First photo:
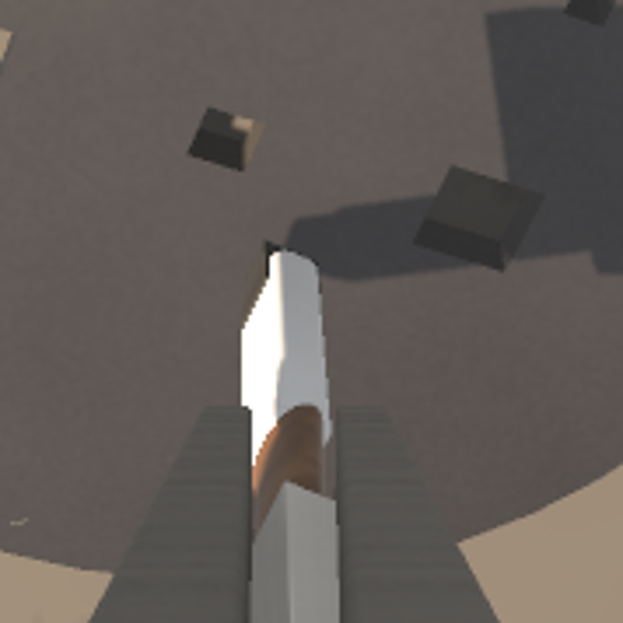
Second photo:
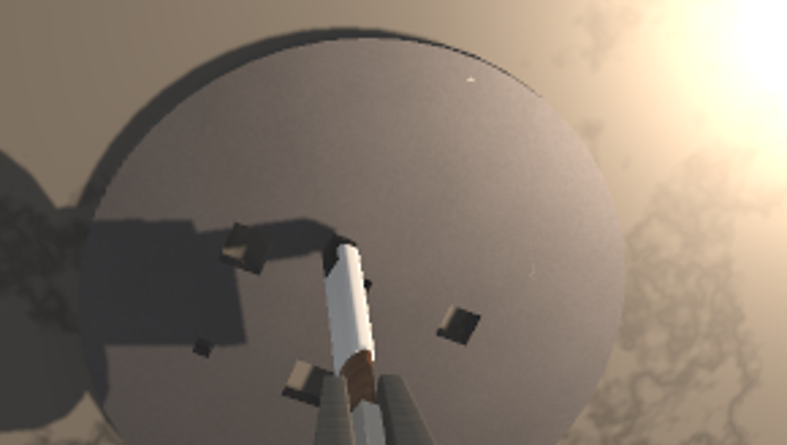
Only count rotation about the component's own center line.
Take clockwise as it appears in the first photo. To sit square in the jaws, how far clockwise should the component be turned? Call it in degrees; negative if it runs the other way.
-25
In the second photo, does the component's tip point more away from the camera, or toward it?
away
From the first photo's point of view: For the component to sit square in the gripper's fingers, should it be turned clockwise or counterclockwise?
counterclockwise
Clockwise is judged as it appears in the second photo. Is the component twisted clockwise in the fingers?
yes
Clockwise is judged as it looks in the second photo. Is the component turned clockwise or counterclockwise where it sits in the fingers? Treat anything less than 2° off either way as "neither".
clockwise
